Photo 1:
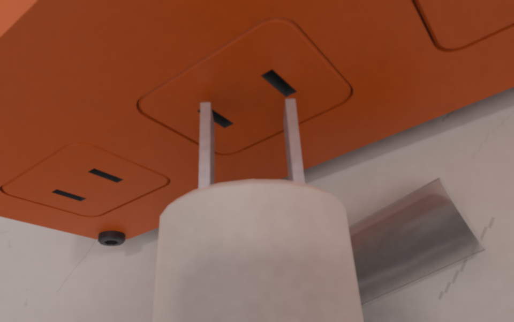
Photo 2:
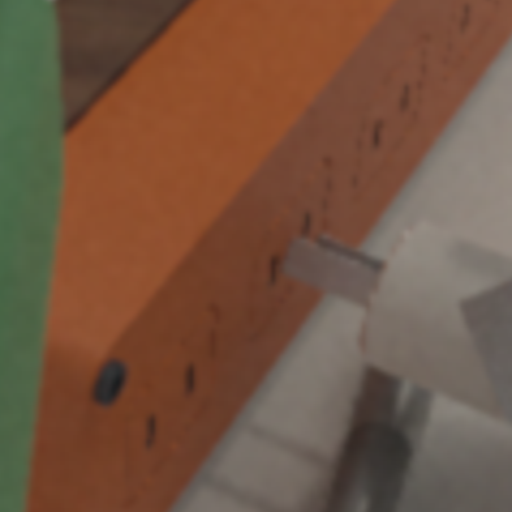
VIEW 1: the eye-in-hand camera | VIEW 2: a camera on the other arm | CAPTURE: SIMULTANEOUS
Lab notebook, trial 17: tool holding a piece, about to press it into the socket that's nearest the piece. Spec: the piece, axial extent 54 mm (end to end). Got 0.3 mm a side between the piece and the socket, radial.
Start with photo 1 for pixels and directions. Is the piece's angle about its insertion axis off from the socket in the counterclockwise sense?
No.
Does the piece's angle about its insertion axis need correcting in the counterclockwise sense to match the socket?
Yes.
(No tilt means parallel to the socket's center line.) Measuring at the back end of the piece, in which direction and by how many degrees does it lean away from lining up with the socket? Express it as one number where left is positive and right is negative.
+2°
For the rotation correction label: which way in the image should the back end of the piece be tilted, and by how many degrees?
Right, 2°
